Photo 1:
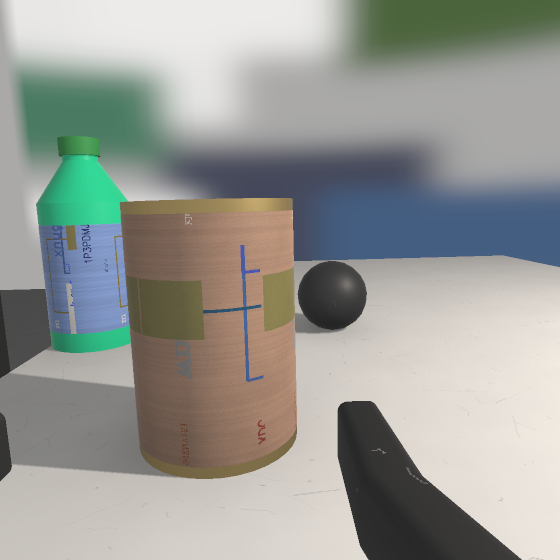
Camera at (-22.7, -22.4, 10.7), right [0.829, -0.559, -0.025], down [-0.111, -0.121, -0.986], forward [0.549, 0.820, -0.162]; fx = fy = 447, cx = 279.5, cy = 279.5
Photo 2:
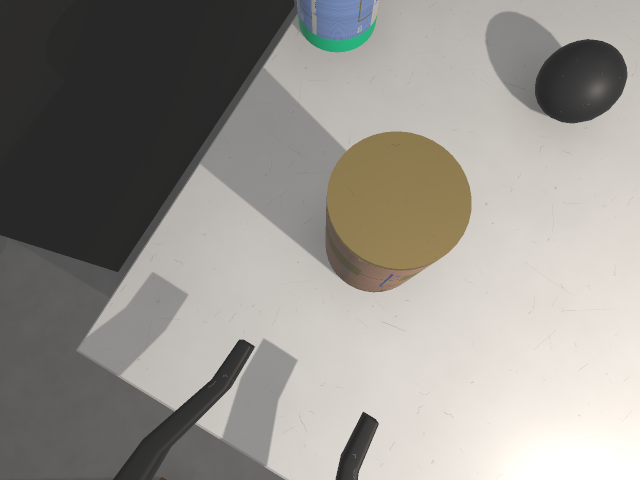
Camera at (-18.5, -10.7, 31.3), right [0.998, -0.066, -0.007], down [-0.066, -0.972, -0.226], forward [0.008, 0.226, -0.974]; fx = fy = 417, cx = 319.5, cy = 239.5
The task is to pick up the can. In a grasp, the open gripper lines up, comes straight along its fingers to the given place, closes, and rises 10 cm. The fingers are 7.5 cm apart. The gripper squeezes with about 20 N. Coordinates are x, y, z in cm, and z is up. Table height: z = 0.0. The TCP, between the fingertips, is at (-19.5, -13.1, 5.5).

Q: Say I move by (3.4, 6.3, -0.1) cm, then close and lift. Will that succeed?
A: No.
